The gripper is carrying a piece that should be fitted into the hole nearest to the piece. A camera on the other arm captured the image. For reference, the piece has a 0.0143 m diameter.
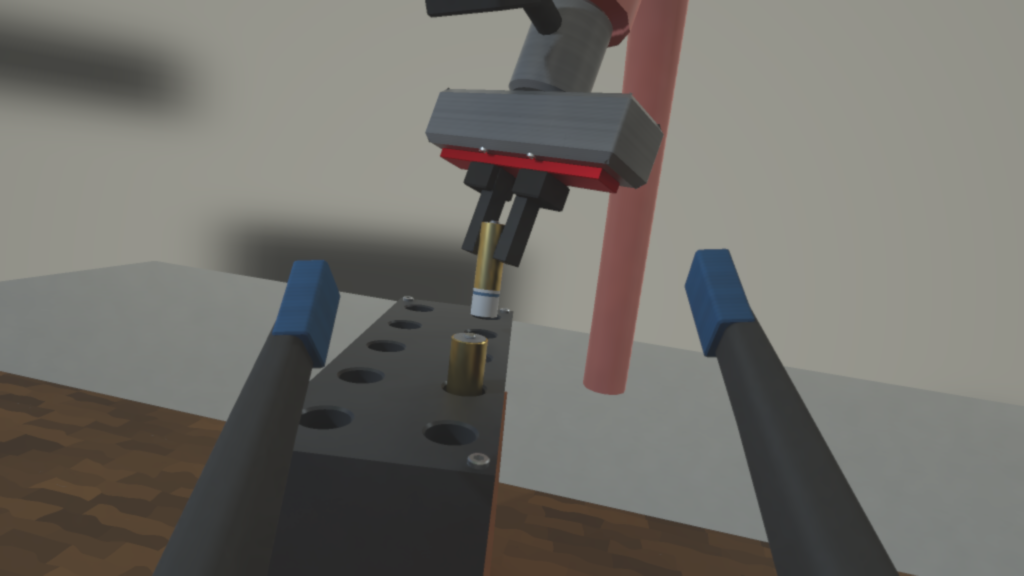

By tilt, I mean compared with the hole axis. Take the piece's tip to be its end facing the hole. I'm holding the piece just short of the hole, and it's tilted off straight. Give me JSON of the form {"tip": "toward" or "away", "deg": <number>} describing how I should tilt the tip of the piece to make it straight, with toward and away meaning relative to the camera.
{"tip": "away", "deg": 6.7}

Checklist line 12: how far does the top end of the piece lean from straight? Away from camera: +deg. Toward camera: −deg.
6.7°
